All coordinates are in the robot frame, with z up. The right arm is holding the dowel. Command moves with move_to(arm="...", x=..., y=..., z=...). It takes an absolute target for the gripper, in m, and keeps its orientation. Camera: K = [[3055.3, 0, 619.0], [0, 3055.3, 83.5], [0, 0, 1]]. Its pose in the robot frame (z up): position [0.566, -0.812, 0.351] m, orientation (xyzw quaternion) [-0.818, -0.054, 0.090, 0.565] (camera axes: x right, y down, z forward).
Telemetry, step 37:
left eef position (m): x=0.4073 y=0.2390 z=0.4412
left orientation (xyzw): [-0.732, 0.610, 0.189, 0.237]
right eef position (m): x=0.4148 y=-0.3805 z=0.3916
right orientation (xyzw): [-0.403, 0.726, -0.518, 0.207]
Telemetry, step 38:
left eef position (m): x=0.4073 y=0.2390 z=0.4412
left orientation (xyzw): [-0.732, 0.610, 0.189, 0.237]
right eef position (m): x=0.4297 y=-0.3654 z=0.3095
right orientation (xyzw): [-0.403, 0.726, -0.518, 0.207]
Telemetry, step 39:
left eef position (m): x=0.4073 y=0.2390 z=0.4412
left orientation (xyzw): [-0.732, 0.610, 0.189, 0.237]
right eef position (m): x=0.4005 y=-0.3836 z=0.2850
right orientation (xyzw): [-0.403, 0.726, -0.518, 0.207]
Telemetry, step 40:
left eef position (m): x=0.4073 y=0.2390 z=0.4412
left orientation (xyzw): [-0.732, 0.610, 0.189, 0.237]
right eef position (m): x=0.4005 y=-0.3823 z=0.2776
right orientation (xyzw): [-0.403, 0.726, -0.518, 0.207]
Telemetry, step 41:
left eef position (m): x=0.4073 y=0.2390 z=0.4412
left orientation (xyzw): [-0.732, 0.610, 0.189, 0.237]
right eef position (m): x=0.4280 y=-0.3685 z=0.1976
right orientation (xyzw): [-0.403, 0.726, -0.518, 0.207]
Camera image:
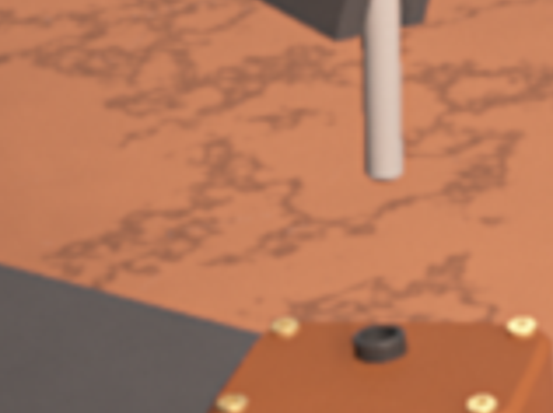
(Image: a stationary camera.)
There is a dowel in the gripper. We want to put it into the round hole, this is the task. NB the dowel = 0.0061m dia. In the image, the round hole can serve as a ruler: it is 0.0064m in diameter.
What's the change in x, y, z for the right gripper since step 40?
x=0.0275 y=0.0138 z=-0.0800
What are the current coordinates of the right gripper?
x=0.4280 y=-0.3685 z=0.1976
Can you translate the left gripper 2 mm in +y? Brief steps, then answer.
Now at x=0.4073 y=0.2390 z=0.4412
Move by x=0.0000 y=0.0020 z=0.0000
x: 0.4073 + 0.0000 = 0.4073
y: 0.2390 + 0.0020 = 0.2410
z: 0.4412 + 0.0000 = 0.4412
Answer: move_to(arm="left", x=0.4073, y=0.2410, z=0.4412)
